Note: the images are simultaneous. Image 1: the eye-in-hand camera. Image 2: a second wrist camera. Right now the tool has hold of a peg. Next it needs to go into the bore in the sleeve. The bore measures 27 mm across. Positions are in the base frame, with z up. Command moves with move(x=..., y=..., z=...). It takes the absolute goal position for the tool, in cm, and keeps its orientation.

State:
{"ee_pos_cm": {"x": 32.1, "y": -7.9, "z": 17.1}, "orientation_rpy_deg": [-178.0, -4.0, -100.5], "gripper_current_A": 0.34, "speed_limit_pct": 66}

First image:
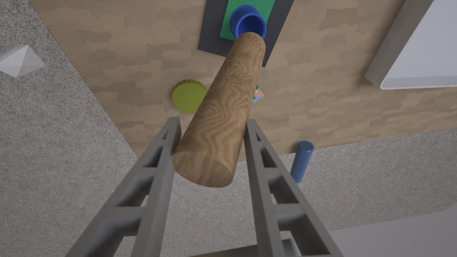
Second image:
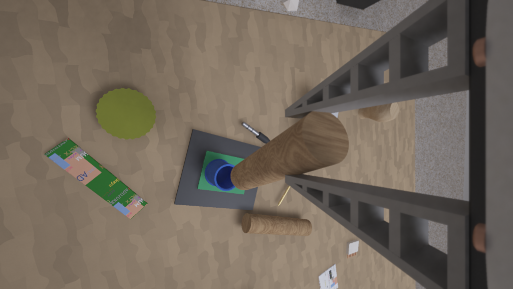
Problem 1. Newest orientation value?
[-178.0, -4.0, -100.5]
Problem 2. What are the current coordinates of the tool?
{"x": 32.1, "y": -7.9, "z": 17.1}
